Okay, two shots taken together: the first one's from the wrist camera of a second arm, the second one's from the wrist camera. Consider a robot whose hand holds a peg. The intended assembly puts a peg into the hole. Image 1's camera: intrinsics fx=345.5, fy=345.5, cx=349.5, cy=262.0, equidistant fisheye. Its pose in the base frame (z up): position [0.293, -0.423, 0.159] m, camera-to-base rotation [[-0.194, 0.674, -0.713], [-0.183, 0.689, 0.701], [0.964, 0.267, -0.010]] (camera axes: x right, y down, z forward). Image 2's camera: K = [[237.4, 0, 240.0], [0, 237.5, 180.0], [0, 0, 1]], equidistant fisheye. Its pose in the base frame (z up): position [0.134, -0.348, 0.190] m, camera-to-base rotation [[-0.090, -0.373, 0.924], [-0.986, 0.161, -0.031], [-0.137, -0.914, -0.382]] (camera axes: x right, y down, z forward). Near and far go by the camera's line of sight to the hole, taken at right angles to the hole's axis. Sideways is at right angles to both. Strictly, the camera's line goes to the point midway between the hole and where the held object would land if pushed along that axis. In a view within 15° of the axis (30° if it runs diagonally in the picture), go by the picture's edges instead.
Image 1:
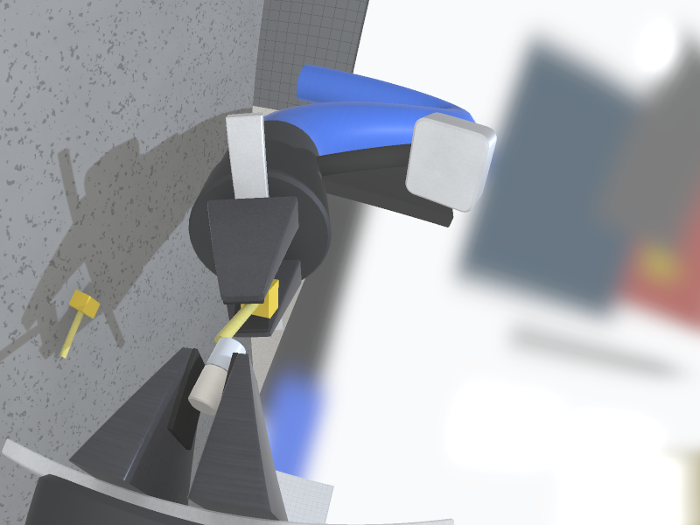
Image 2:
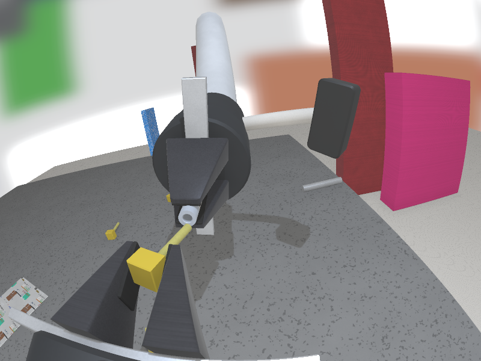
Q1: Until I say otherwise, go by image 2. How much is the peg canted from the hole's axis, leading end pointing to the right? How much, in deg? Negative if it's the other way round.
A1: 17
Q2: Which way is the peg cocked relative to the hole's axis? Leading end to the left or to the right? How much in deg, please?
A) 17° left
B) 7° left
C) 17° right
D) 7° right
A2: C
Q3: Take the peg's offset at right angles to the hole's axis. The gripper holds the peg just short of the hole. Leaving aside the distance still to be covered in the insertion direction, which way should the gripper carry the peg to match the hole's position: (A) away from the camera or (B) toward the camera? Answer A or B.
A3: B
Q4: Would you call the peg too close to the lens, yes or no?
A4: No
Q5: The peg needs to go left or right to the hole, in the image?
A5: Left
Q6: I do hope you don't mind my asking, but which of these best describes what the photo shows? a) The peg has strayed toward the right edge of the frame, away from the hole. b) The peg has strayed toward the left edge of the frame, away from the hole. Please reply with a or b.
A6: a
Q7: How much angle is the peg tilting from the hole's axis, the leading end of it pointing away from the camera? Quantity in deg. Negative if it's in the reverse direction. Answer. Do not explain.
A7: -8
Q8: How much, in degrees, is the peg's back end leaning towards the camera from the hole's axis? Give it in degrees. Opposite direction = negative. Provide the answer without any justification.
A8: -8
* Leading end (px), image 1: [220, 341]
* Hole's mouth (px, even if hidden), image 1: [232, 346]
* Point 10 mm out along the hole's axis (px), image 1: [243, 324]
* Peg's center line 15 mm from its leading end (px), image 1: [238, 320]
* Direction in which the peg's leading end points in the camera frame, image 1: [-0.15, 0.34, -0.93]
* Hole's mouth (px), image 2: [187, 218]
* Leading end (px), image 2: [188, 227]
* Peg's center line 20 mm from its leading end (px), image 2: [168, 248]
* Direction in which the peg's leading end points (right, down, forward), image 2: [0.31, -0.37, 0.88]
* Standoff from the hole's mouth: 0.9 mm
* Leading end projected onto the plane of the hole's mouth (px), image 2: [188, 226]
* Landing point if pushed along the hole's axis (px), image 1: [219, 343]
